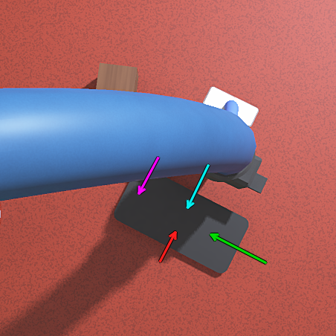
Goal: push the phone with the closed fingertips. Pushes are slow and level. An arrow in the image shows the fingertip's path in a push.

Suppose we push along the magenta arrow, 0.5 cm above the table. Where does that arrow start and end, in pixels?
From (158, 157) to (139, 193)

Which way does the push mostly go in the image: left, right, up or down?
down

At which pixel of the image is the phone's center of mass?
(181, 219)

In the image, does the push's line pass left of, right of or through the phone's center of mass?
Left of it

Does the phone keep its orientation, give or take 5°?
No
